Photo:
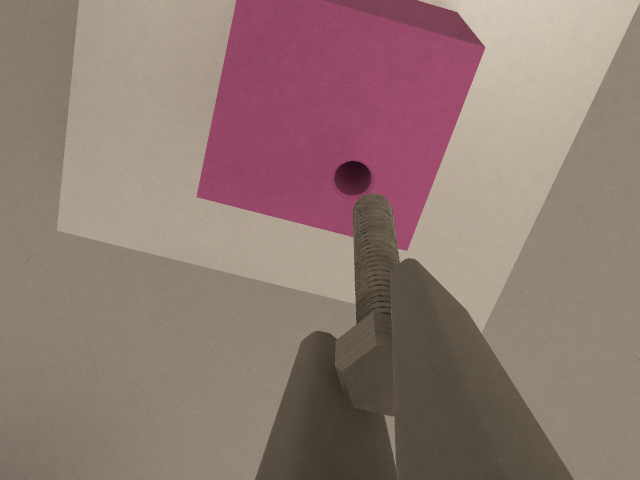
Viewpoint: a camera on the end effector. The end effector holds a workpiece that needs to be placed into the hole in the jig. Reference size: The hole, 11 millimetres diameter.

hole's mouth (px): (352, 179)
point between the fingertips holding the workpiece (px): (382, 326)
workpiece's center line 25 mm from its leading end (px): (376, 260)
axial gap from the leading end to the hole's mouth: 3.02 cm
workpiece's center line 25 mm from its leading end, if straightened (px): (376, 260)
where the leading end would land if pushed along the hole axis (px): (368, 164)

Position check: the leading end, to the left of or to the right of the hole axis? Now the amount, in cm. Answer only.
right, 0.48 cm

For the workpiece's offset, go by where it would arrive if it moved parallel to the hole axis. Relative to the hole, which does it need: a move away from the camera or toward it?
away
